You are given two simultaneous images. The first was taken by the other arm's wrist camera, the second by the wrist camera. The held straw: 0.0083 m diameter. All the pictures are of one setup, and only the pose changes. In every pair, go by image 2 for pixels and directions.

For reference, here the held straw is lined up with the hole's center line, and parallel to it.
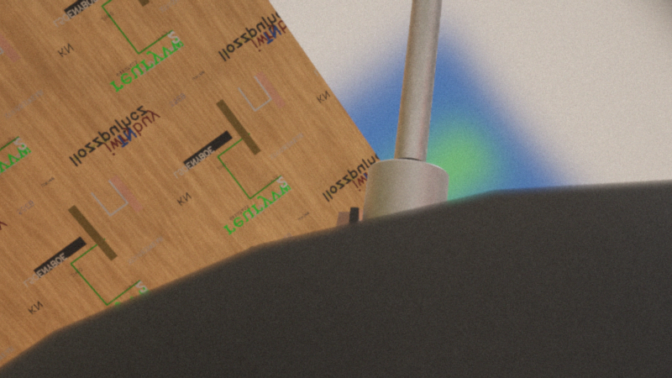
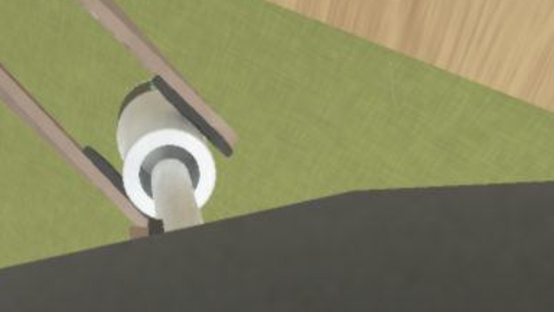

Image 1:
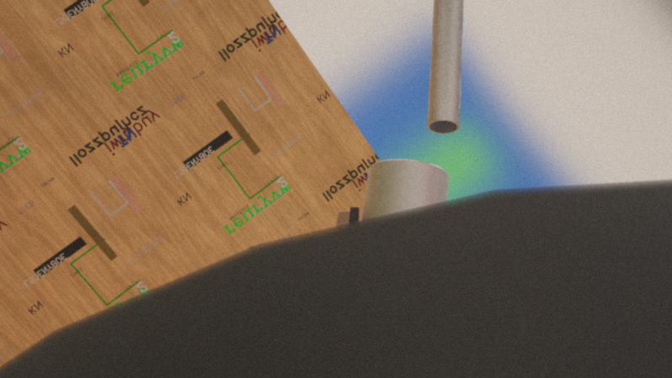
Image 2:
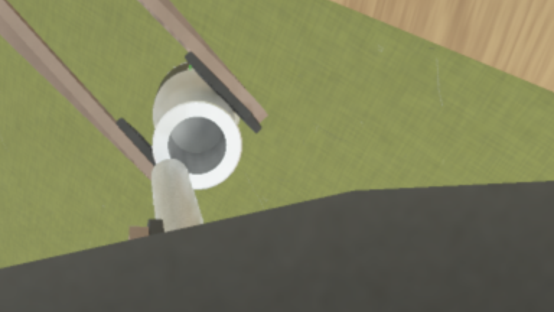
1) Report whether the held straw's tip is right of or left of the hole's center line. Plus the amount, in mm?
left, 5.9 mm
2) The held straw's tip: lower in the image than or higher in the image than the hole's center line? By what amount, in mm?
lower, 4.9 mm
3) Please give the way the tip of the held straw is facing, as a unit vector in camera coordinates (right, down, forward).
[0.02, -0.23, 0.97]
